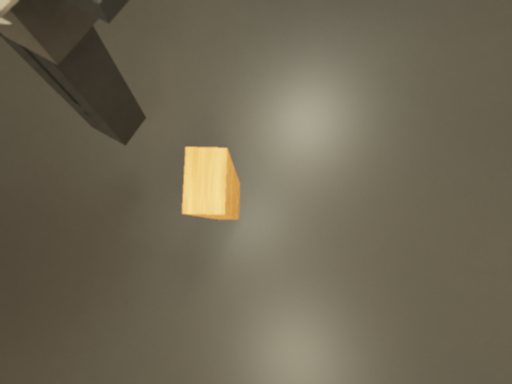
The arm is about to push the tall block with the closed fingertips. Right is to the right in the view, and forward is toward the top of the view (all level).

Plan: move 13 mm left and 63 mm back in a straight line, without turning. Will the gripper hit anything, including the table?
No.
